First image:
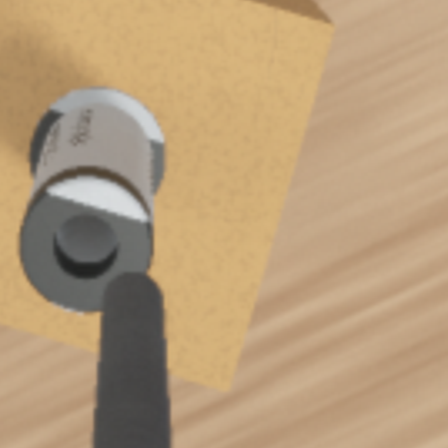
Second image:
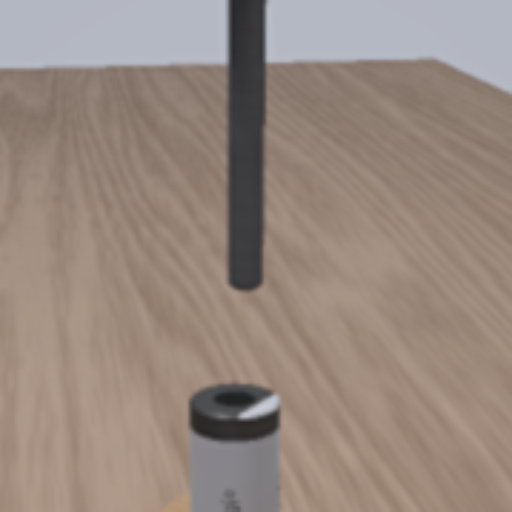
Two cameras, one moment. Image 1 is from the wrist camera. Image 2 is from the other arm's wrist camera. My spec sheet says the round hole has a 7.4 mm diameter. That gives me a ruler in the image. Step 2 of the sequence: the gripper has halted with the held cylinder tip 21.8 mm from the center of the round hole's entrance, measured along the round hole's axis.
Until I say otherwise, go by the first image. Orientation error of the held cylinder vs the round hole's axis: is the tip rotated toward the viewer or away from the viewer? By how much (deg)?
1 deg away
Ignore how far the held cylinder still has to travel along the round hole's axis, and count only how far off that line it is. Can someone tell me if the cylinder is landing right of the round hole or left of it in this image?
It's landing right of it.
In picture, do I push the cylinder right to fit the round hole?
No
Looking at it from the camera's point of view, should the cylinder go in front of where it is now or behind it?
behind
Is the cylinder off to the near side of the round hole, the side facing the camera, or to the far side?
near
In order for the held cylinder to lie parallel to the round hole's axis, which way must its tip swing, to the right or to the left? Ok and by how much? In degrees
0 deg
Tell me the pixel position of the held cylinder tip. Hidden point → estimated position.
x=133, y=298
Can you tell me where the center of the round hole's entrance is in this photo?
x=85, y=246
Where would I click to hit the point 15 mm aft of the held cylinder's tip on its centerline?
x=132, y=376
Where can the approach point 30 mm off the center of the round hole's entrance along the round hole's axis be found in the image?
x=67, y=380
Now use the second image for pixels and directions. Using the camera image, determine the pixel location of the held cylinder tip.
x=245, y=287
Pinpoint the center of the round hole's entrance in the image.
x=234, y=398
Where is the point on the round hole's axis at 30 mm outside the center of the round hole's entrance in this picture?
x=233, y=227
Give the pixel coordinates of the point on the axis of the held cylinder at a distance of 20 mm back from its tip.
x=246, y=165
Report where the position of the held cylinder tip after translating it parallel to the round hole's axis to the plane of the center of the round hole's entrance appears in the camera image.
x=245, y=413
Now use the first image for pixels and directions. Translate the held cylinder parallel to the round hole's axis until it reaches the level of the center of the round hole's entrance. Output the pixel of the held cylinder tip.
x=135, y=215
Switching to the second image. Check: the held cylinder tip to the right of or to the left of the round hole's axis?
right
